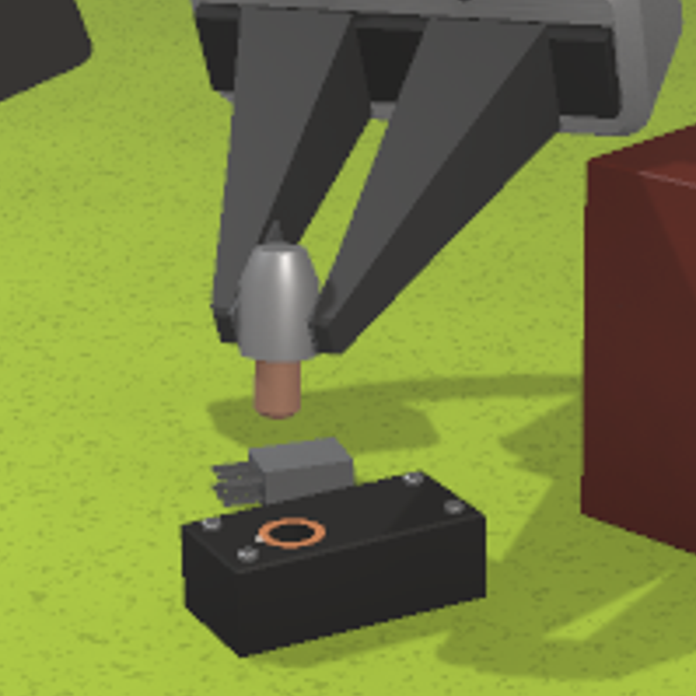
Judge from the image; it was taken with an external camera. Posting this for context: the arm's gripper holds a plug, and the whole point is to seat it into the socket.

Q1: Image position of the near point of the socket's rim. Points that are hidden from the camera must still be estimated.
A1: [292, 542]

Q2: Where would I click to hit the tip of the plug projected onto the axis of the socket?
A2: [287, 404]

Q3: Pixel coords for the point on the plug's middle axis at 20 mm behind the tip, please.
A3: [278, 326]

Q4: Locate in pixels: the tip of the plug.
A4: [276, 415]

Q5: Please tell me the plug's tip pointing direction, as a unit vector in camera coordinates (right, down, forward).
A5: [-0.02, 0.97, 0.24]

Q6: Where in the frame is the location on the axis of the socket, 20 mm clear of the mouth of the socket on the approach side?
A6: [289, 451]

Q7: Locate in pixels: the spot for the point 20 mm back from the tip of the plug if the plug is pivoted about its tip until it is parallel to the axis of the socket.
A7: [274, 330]

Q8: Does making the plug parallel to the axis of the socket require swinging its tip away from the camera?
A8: Yes

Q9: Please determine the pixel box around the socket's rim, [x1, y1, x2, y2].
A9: [268, 523, 315, 542]

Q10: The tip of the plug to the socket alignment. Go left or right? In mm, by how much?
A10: 2 mm right

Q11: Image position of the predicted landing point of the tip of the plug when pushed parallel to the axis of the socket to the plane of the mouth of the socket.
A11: [281, 544]

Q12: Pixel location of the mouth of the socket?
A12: [291, 533]

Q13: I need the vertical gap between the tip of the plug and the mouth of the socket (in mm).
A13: 31

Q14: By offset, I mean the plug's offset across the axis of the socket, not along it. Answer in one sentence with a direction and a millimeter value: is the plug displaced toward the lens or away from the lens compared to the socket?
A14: It is displaced 6 mm toward the lens.

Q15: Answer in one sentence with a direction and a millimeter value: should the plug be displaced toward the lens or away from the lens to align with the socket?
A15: It should be displaced 6 mm away from the lens.
